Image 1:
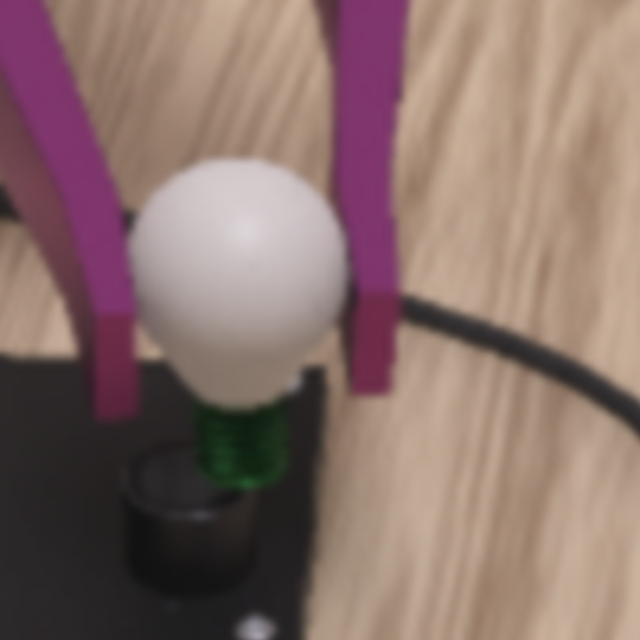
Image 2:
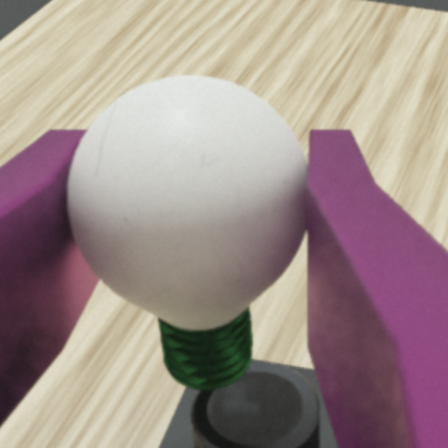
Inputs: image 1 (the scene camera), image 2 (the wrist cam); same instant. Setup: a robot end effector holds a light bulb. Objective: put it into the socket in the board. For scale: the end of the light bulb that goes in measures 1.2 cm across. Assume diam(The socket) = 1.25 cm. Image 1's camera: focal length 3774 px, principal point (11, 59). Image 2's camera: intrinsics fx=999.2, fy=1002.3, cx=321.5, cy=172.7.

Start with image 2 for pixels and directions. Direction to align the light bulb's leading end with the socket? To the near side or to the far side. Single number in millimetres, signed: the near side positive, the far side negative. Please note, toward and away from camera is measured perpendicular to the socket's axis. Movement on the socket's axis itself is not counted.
+5.5

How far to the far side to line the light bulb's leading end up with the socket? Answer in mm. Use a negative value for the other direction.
-5.5

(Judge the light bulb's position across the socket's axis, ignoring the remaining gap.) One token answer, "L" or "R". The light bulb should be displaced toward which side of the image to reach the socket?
R

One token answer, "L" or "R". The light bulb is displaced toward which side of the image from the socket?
L

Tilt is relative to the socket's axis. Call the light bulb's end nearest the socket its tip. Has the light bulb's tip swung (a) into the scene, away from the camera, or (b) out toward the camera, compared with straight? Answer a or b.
a

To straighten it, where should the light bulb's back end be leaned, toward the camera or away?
It should be leaned away from the camera.
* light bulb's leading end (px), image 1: (241, 466)
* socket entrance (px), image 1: (188, 476)
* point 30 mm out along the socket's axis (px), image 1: (183, 277)
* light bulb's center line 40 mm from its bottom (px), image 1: (233, 180)
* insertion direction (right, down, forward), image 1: [0.04, 0.87, 0.49]
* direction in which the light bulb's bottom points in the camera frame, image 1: [0.05, 0.91, 0.41]
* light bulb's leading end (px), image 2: (209, 356)
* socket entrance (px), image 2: (255, 406)
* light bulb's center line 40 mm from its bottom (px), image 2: (181, 109)
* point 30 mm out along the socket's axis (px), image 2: (246, 223)
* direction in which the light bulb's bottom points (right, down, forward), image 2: [0.00, 0.77, 0.64]
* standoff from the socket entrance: 4.3 mm
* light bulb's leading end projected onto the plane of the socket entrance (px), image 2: (210, 379)
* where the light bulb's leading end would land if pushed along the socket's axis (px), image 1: (242, 493)
